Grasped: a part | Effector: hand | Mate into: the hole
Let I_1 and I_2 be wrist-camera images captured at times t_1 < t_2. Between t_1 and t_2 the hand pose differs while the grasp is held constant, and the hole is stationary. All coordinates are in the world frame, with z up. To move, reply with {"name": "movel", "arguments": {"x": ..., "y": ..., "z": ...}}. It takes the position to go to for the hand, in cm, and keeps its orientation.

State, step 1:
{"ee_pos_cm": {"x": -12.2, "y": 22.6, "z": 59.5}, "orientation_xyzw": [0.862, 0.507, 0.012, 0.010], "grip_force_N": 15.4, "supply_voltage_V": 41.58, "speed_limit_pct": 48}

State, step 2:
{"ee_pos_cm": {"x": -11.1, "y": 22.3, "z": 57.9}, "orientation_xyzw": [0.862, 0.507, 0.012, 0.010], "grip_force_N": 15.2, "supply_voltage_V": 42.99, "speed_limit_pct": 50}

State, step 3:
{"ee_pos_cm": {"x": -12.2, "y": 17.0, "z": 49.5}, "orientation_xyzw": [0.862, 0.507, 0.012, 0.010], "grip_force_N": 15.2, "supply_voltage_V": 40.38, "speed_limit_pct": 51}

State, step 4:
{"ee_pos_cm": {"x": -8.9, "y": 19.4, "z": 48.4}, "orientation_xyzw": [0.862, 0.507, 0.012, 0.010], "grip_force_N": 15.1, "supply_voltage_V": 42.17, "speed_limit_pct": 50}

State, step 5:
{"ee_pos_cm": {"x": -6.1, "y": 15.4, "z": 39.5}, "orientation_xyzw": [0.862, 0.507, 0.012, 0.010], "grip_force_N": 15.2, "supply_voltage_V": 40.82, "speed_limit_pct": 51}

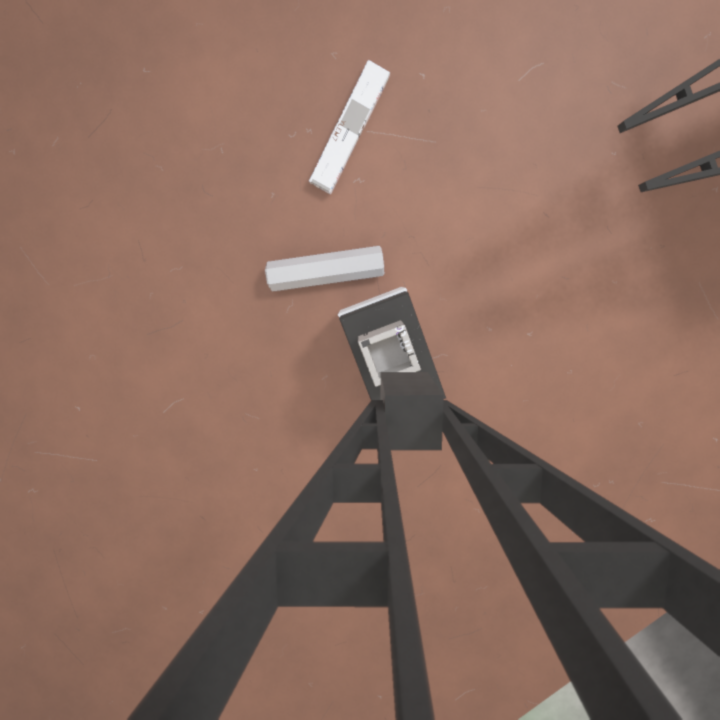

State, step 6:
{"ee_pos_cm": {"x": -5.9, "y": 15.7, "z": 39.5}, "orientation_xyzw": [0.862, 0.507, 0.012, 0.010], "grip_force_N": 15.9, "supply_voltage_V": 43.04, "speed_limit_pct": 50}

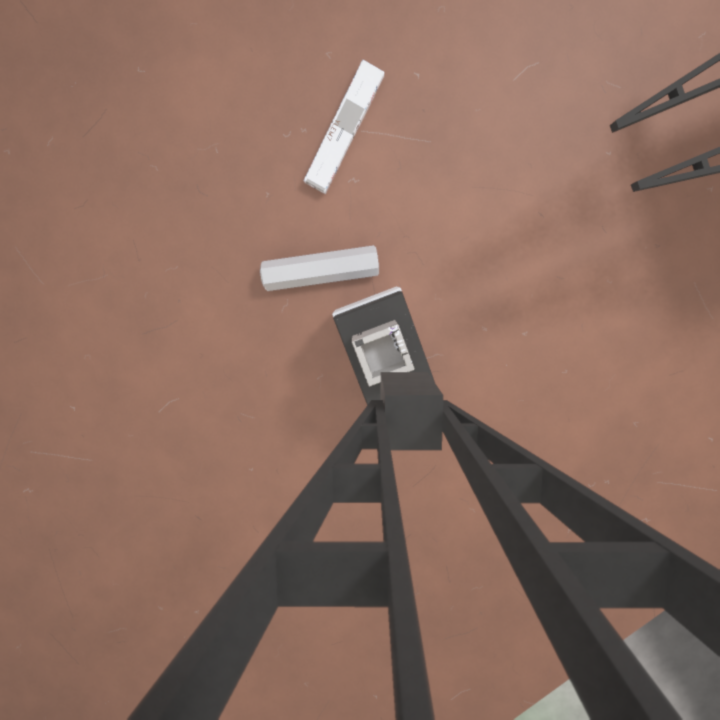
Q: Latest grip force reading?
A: 15.9 N

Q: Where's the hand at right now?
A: {"x": -5.9, "y": 15.7, "z": 39.5}

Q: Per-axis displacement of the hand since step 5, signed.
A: {"x": 0.2, "y": 0.3, "z": 0.0}
